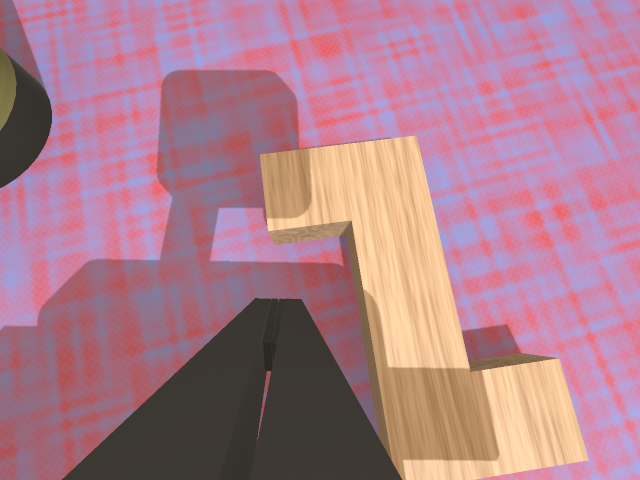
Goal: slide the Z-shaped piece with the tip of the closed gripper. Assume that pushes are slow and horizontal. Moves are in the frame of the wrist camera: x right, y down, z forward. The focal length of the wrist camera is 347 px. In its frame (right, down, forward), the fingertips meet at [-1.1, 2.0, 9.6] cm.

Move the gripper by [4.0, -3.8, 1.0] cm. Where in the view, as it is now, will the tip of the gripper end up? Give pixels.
[413, 179]

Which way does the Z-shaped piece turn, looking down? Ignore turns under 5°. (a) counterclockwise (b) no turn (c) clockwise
c

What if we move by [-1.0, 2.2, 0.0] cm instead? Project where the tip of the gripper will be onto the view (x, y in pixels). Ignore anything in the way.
[244, 393]

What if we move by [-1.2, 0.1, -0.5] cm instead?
[231, 320]
